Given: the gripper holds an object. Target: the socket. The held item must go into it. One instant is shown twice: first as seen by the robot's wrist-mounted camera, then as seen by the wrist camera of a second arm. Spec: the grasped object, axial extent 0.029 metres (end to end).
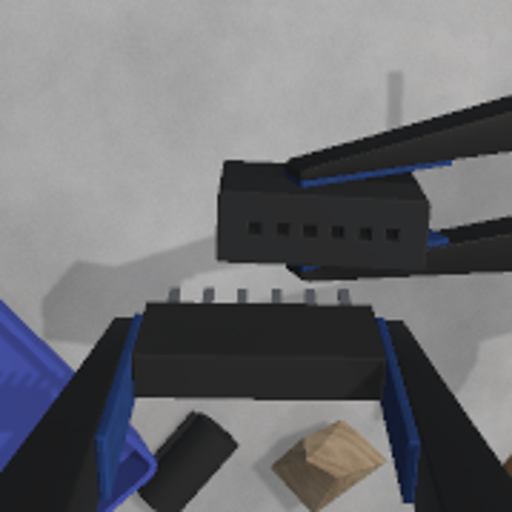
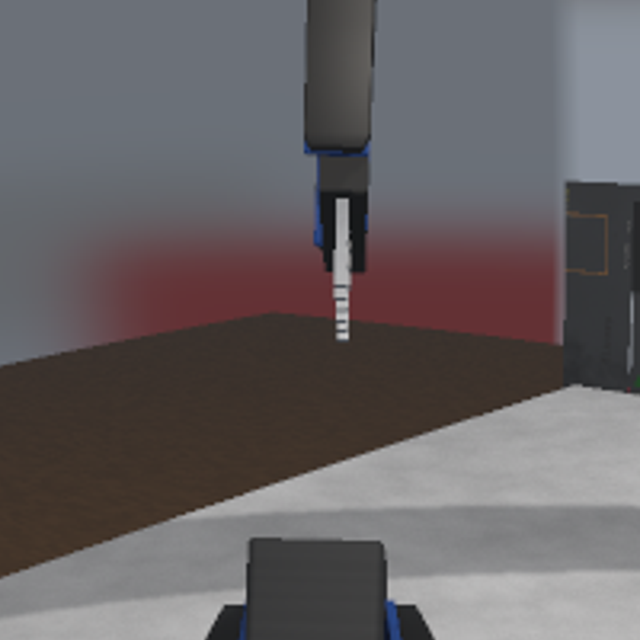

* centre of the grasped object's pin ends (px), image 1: (259, 293)
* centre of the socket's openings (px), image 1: (323, 232)
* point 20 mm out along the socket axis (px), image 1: (330, 269)
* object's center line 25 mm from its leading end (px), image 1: (258, 364)
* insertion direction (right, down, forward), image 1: [0.03, -0.32, 0.95]
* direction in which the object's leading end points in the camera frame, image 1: [0.03, -0.32, 0.95]
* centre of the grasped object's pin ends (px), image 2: (341, 316)
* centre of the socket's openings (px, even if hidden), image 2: (327, 552)
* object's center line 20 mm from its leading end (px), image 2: (345, 178)
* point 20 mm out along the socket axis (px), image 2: (332, 386)
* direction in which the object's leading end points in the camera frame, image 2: [-0.03, 1.00, -0.08]
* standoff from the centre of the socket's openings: 32.3 mm
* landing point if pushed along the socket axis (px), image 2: (334, 559)
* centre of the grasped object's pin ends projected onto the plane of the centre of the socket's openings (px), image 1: (260, 228)
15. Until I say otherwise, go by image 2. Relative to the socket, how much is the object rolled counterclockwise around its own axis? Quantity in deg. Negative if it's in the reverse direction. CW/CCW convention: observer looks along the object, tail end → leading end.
2
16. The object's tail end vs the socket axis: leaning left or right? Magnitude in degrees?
0 deg
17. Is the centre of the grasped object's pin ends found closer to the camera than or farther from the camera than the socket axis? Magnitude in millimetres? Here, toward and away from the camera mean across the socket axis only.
farther, 11.6 mm
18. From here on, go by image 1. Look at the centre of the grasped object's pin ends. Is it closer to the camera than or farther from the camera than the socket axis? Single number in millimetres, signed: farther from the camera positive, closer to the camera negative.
-1.8
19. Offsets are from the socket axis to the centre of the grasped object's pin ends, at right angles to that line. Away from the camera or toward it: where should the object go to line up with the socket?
Away from it
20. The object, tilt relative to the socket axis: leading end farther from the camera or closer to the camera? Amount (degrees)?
0 deg
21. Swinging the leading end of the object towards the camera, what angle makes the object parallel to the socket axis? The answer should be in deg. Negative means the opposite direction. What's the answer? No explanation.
0
